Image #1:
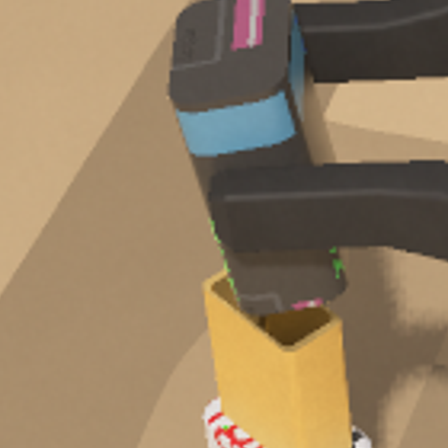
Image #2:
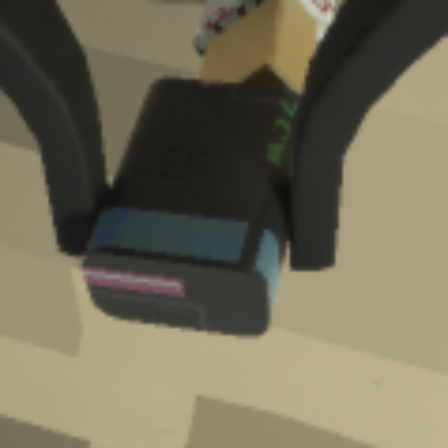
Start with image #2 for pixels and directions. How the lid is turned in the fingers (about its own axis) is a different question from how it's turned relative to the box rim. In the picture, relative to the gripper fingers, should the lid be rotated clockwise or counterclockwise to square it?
It should be rotated clockwise.

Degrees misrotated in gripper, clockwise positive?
-3°

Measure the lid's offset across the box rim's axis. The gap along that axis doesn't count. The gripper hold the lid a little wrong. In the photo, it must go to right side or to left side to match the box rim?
Right side

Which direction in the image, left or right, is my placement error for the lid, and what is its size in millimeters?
Left, 1.9 mm

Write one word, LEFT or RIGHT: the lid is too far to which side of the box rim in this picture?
LEFT

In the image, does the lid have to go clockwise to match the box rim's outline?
No.

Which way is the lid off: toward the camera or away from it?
Toward the camera, 2.9 mm.

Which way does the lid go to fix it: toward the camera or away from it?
Away from the camera, 2.9 mm.

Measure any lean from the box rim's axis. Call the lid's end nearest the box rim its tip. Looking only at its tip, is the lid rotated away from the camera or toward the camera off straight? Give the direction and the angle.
Toward the camera, 10°

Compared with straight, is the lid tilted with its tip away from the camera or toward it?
It's tilted with its tip toward the camera.

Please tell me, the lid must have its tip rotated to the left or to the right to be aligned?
To the left.

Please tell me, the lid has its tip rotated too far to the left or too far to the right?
Too far to the right.
